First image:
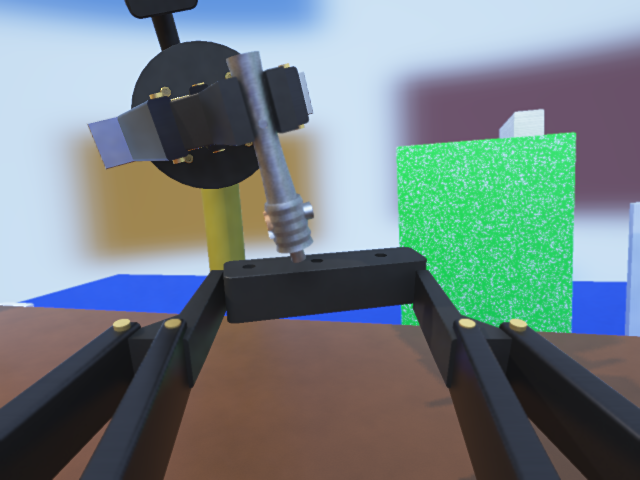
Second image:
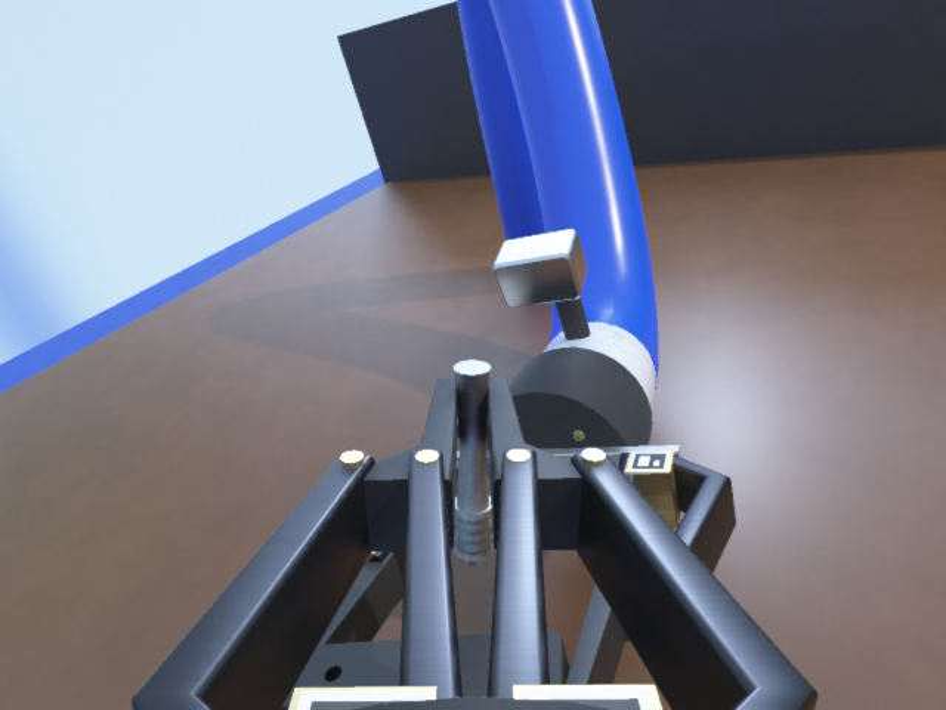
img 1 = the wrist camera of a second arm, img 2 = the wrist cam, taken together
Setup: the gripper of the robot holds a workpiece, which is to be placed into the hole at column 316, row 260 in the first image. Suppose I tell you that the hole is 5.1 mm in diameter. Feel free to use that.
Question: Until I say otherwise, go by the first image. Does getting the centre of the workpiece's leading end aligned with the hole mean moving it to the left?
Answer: no
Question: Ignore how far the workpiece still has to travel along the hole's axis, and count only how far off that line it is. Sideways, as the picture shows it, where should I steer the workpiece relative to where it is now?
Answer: Further right
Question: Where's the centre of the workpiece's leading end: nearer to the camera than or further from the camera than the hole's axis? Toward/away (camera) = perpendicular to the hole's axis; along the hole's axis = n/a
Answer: nearer
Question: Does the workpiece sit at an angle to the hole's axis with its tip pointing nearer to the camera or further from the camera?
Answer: further
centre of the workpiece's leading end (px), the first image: (298, 259)
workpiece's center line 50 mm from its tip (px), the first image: (255, 102)
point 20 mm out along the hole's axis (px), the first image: (315, 211)
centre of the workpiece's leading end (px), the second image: (473, 561)
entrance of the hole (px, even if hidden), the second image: (425, 668)
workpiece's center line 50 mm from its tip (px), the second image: (472, 411)
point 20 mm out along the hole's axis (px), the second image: (404, 612)
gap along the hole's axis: 10 mm
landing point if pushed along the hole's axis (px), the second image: (481, 587)
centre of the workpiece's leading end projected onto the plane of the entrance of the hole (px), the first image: (299, 289)
